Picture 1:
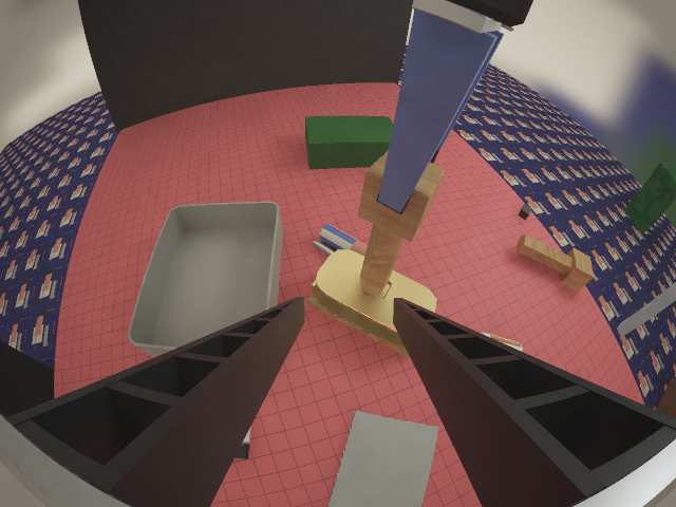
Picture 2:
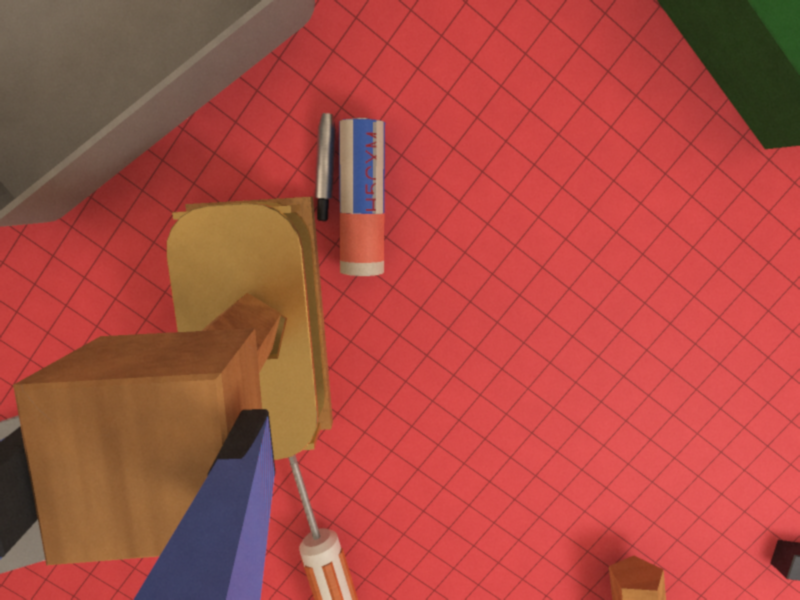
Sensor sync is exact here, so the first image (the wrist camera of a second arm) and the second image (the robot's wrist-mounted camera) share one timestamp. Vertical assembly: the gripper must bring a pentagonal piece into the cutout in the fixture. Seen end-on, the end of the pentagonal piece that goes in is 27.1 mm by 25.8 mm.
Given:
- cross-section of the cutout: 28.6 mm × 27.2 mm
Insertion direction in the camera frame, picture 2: [-0.01, -0.20, 0.98]
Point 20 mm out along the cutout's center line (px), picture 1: x=379, y=273

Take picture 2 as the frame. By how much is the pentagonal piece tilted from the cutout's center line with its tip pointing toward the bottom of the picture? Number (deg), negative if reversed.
0
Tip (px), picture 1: x=372, y=283
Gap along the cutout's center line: 1.0 mm
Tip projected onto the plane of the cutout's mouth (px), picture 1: x=372, y=283
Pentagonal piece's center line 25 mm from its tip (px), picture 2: x=237, y=340
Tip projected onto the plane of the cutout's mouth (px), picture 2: x=250, y=324

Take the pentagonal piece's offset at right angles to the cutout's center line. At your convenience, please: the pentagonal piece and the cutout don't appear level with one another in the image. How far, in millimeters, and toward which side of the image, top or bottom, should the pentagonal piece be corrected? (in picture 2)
Toward the bottom, 3.1 mm
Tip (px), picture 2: x=250, y=325

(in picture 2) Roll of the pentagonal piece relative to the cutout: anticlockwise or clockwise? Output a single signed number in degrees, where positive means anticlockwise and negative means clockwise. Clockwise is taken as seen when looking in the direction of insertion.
-1
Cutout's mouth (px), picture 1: x=376, y=284
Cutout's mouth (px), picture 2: x=253, y=331
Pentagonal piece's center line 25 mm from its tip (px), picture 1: x=378, y=267

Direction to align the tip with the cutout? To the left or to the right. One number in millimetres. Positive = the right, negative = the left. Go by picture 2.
0.8
